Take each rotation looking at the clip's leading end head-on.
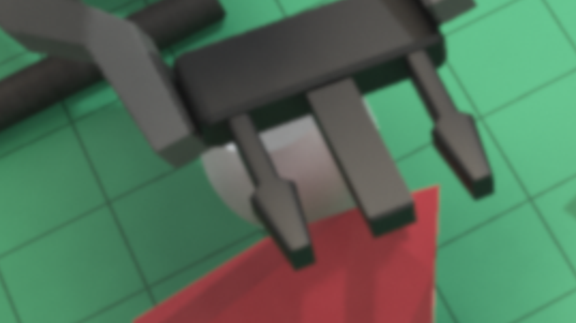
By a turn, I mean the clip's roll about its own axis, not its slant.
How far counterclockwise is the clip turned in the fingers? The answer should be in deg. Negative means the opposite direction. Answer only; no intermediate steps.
-14.8
